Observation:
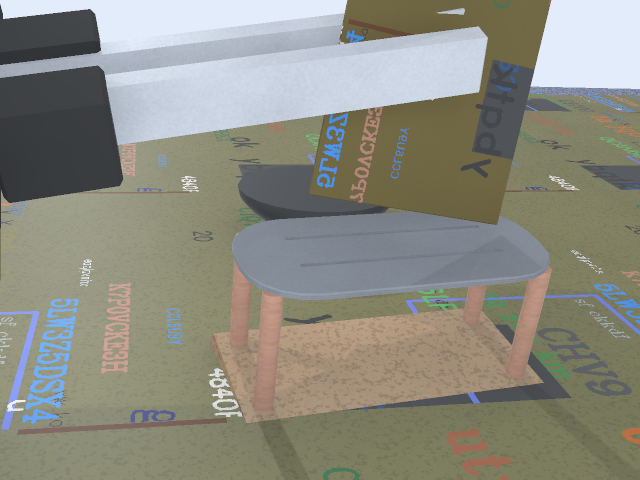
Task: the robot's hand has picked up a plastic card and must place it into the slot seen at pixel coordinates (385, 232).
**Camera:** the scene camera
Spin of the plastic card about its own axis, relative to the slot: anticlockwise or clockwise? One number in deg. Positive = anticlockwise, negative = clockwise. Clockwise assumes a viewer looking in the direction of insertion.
-2
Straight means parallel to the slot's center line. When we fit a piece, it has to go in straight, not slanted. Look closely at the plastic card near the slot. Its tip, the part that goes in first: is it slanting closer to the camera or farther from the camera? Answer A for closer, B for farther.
A
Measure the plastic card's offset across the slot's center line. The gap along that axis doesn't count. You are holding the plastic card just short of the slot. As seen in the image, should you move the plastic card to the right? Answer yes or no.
No
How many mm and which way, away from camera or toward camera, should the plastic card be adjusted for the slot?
2.0 mm toward the camera.
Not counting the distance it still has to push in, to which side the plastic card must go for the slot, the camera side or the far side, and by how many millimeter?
To the camera side, 2.0 mm.
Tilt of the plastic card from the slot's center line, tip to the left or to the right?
Left
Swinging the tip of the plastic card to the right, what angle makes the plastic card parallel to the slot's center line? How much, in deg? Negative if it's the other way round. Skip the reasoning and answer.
3
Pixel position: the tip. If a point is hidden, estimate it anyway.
[406, 210]
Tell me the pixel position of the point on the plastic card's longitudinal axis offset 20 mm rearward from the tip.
[423, 133]
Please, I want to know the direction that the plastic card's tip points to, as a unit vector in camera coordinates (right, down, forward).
[-0.20, 0.97, 0.17]
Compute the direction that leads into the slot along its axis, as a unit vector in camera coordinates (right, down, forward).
[-0.10, 0.88, 0.47]
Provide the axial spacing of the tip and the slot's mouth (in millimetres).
6.2
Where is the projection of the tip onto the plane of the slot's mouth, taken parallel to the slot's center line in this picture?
[402, 231]
